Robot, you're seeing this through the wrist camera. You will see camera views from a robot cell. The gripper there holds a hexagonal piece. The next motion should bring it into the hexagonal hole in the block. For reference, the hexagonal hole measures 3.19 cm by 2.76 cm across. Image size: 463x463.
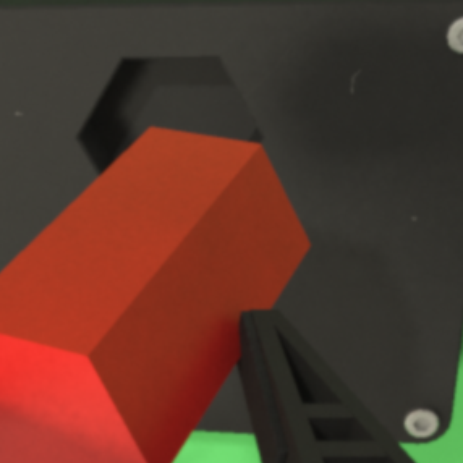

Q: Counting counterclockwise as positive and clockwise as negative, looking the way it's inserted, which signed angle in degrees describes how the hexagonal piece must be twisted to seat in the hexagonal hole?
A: 2°
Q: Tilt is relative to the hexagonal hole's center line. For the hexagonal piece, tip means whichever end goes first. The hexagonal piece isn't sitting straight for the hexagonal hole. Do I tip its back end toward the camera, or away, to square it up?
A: Toward
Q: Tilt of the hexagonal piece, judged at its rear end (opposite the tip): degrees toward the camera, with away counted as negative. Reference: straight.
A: -10°
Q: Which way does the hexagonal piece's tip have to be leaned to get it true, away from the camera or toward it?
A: Away
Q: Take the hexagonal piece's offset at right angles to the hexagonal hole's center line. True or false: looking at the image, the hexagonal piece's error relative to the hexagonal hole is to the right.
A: True
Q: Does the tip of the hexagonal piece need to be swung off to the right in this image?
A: No.
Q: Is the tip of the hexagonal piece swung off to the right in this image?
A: Yes.
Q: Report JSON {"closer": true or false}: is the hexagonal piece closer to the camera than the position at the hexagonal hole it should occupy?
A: {"closer": true}
